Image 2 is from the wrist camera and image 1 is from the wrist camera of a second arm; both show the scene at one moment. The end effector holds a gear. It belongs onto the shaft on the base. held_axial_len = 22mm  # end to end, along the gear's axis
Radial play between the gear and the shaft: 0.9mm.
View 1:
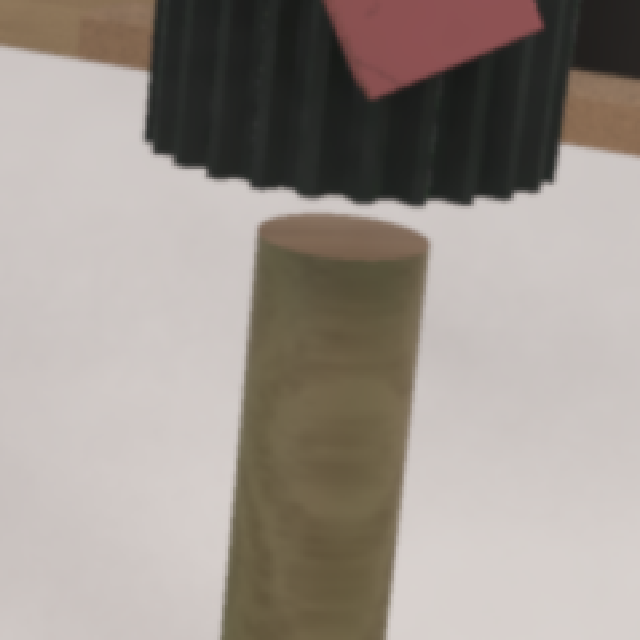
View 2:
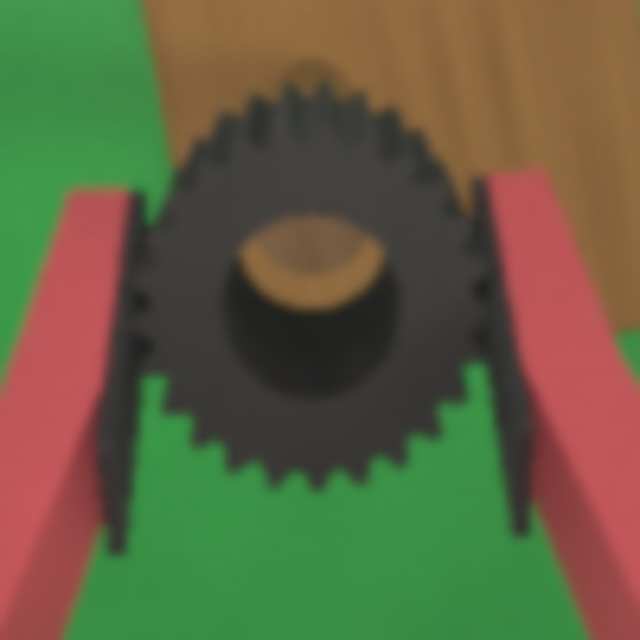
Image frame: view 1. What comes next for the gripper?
It's lined up and straight, so slide it straight on.
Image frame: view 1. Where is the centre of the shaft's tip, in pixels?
(343, 236)
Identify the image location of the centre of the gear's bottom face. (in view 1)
(346, 152)
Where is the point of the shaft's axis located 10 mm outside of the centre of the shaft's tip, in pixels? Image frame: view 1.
(359, 76)
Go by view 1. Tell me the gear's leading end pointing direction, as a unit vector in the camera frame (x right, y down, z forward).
[-0.04, 0.96, 0.29]
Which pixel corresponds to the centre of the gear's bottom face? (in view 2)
(312, 231)
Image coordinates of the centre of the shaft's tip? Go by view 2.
(311, 213)
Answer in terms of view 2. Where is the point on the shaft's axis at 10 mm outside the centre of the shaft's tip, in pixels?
(311, 242)
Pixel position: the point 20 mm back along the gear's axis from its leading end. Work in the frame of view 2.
(311, 298)
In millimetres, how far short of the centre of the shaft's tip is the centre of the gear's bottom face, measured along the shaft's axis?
5.3 mm
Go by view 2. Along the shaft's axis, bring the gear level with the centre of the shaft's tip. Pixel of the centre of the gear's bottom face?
(312, 217)
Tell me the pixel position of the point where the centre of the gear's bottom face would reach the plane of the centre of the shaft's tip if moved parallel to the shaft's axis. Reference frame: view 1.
(338, 235)
